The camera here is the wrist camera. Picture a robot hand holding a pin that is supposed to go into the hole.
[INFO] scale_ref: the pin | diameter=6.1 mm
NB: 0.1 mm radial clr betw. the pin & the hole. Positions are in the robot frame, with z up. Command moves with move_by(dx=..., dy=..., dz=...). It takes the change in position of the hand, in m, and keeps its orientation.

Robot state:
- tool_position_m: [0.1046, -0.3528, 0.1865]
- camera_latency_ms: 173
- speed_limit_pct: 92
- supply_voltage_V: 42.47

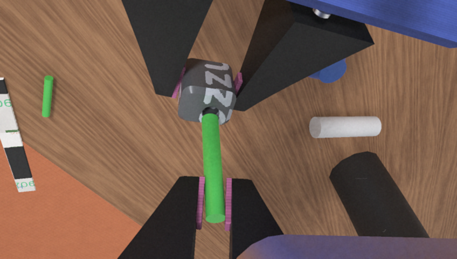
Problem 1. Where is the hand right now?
[0.1046, -0.3528, 0.1865]
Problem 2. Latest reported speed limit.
92%
